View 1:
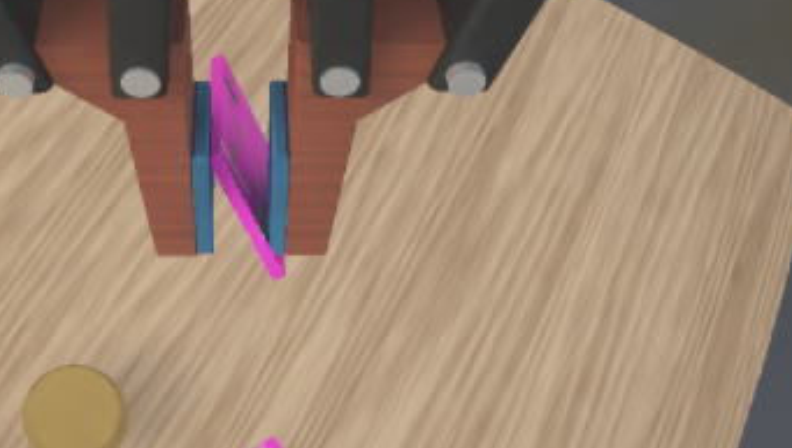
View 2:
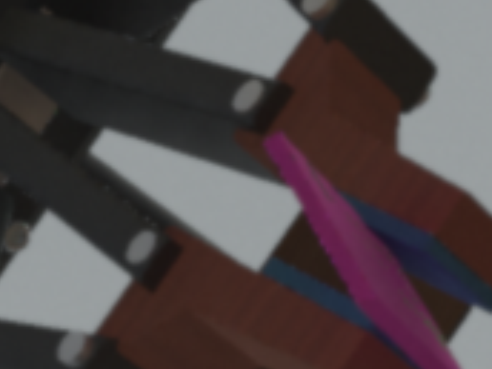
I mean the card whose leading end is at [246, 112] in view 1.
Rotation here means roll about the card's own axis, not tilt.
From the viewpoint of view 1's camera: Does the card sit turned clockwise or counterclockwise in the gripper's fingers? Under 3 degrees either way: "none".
counterclockwise

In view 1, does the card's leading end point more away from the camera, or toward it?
away

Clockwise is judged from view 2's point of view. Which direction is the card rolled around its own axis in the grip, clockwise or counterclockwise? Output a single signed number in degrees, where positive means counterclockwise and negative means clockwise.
-24
